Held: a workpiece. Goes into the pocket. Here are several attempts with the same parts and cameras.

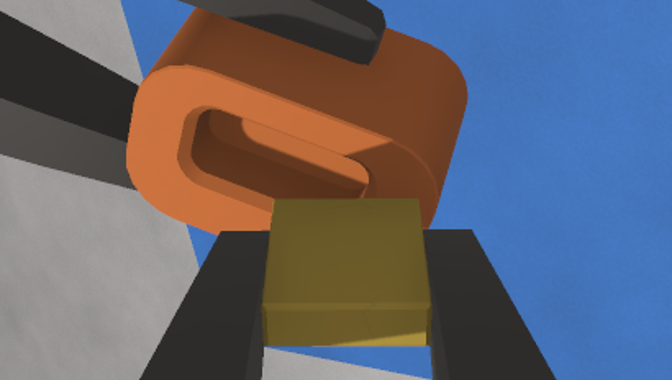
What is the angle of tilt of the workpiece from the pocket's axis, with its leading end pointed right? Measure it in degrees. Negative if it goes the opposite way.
-9.7
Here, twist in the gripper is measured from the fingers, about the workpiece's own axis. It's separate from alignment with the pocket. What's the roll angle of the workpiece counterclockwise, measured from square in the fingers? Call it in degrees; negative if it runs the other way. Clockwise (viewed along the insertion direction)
0.0
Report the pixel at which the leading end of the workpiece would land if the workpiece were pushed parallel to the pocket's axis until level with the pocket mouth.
(351, 202)
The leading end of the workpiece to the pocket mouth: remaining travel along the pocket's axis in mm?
3 mm

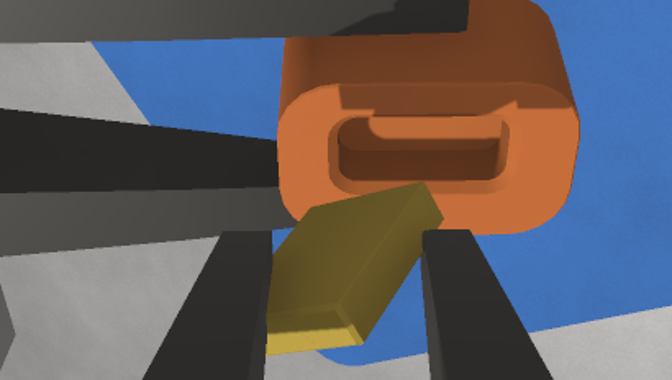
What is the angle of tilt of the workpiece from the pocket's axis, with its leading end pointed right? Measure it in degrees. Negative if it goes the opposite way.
+25.7
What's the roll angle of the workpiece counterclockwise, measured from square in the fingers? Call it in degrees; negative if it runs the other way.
+31.2
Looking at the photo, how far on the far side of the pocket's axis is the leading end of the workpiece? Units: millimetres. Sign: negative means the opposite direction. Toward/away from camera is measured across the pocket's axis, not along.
-2
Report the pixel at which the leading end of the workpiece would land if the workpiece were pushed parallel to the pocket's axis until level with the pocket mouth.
(374, 144)
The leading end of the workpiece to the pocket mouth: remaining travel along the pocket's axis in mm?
14 mm

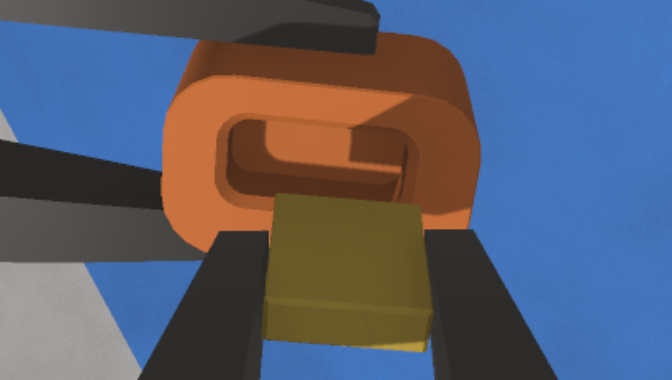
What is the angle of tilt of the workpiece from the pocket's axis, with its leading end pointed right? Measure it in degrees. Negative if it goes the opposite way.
-1.2
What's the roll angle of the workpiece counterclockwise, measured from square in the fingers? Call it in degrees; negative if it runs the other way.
-5.9
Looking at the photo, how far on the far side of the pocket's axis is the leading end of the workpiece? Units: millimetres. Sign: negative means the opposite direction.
+4
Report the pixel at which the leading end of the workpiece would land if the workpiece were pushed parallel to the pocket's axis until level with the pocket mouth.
(346, 197)
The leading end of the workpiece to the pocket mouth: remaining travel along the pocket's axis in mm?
5 mm

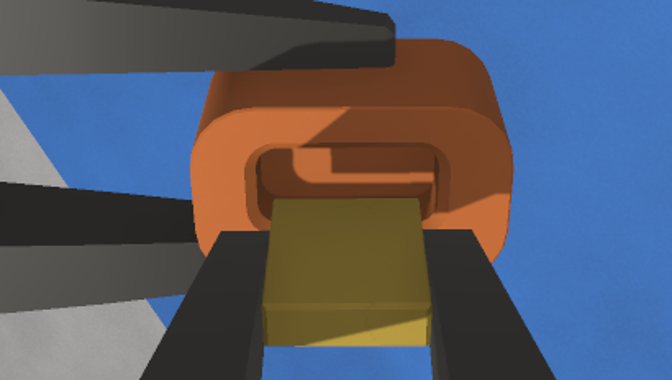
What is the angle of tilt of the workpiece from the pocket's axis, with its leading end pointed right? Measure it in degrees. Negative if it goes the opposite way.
-0.1
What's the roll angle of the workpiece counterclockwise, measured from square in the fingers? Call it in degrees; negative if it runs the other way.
0.0
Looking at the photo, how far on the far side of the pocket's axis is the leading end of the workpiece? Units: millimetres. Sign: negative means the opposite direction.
+2
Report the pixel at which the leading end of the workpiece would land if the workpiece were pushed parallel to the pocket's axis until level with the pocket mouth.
(346, 207)
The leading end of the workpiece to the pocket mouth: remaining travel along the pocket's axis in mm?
2 mm

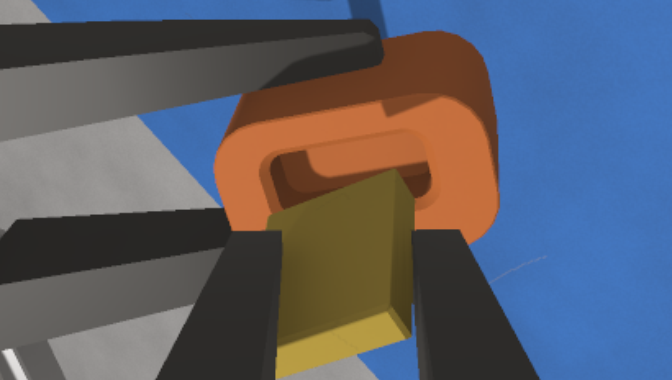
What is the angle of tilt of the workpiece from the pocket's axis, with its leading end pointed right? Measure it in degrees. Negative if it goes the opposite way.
-4.0
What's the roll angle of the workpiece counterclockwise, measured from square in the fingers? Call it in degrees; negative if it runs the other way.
+27.7
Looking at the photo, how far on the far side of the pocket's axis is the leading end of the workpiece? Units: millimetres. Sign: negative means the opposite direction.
-8
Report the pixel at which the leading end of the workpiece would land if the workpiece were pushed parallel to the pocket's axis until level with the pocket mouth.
(356, 132)
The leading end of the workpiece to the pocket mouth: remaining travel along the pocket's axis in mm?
21 mm
